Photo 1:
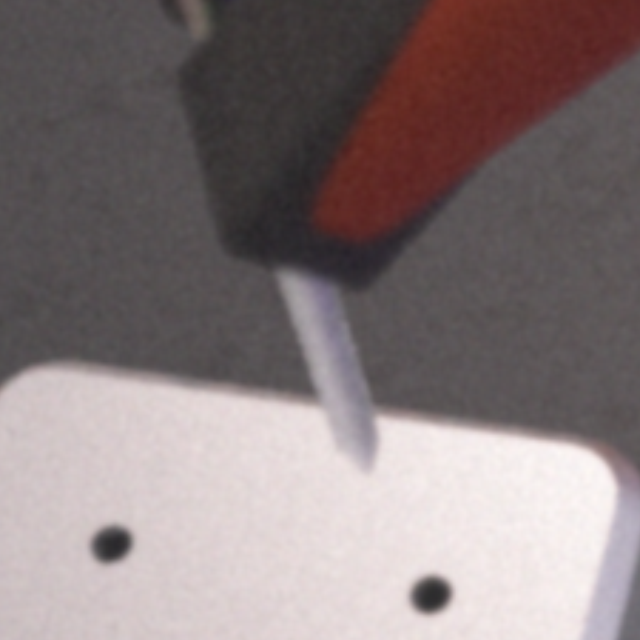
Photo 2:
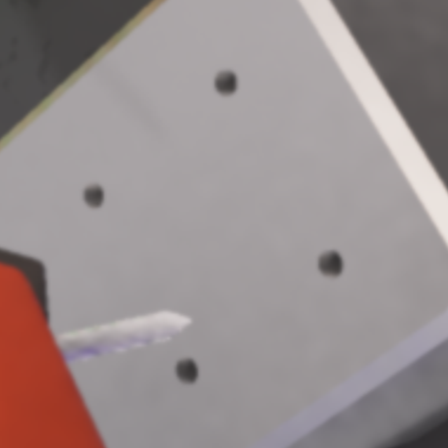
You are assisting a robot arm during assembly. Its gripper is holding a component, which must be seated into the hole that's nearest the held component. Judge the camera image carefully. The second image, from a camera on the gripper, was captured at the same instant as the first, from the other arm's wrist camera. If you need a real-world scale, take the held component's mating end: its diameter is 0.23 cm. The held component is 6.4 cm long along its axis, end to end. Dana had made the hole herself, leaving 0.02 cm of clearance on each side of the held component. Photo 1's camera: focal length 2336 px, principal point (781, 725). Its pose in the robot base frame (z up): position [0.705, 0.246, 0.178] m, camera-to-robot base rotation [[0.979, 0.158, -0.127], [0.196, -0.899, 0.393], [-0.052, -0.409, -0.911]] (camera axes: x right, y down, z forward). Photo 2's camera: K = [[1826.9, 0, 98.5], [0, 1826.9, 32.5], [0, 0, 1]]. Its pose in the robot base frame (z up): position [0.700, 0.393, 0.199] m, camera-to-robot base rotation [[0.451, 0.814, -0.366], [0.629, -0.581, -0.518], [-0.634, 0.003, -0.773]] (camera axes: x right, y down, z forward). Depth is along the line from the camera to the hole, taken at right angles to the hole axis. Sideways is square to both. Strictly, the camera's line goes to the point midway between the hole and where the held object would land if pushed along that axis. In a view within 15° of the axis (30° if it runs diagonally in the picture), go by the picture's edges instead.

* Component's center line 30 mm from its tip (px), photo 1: (242, 85)
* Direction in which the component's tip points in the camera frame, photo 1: [0.02, 0.44, 0.90]
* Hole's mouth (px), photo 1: (430, 594)
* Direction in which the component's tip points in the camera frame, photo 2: [0.60, -0.01, 0.80]
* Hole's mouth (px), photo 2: (330, 264)
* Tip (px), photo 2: (189, 320)
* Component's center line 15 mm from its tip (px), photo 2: (84, 344)
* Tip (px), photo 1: (369, 475)
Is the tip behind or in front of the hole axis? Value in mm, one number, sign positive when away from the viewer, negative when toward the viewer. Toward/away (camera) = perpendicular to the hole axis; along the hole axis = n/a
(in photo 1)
-3.4
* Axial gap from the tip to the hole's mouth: 20.1 mm
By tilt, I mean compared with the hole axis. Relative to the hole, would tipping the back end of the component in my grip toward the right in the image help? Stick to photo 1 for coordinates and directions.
No
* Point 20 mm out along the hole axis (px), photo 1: (360, 421)
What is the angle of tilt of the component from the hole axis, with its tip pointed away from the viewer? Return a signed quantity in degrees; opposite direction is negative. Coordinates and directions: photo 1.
-1
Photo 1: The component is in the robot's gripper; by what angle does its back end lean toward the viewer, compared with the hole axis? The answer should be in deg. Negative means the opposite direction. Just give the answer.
-1
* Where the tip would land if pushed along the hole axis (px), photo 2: (315, 293)
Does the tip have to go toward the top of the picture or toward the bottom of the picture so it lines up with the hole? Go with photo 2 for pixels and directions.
Up
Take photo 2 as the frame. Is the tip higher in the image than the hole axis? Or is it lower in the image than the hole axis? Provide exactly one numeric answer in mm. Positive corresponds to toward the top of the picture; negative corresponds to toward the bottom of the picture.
-2.4
